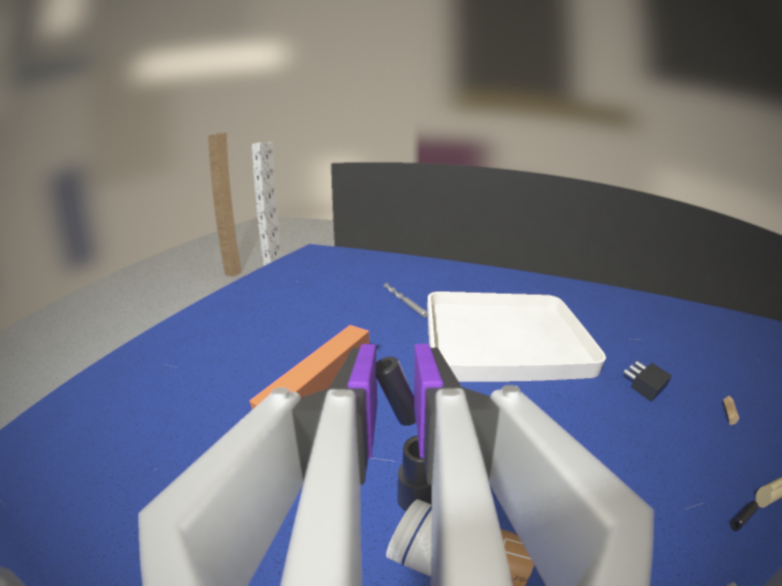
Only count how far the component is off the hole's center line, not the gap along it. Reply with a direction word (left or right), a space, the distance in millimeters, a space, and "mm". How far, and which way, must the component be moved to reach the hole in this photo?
right 5.7 mm

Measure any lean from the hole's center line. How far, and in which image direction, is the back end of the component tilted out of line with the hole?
20° to the left

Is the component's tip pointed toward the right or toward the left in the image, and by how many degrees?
Toward the right, 20°

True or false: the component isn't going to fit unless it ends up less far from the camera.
False

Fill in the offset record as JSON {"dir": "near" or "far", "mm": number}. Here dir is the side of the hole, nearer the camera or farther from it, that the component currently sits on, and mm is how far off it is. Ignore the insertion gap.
{"dir": "near", "mm": 3.4}
